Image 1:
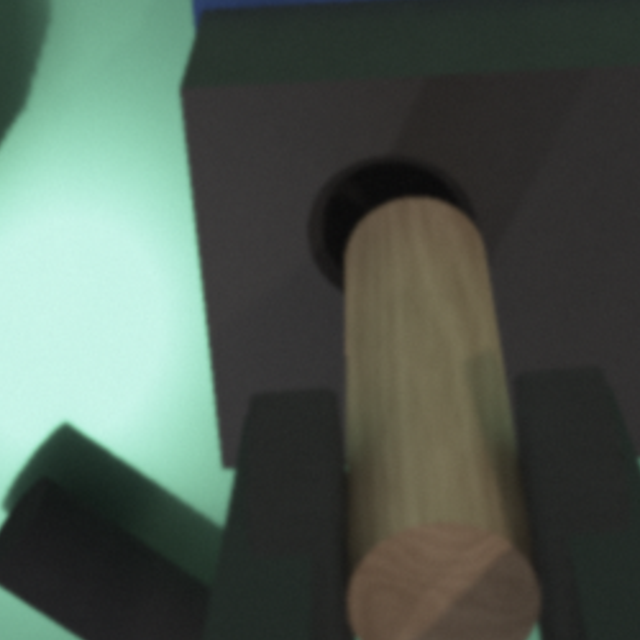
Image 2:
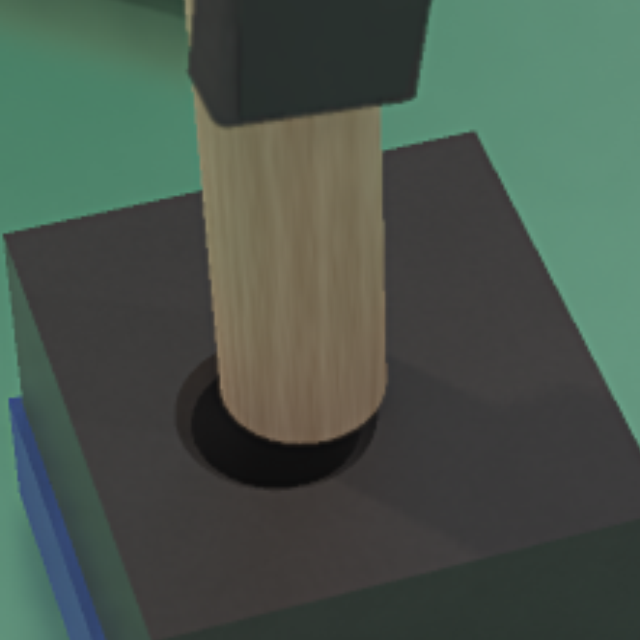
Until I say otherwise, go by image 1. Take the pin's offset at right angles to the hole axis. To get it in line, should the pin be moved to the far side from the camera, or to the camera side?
To the camera side, 2.8 mm.
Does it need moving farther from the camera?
No.
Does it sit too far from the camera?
Yes.
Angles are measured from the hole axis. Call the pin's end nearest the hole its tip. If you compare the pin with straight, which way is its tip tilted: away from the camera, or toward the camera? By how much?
Away from the camera, 2 degrees
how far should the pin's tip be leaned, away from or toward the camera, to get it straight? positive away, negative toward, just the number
-2°
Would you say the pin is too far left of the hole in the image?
No
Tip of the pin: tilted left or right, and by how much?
Left by 2°
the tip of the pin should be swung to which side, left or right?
right
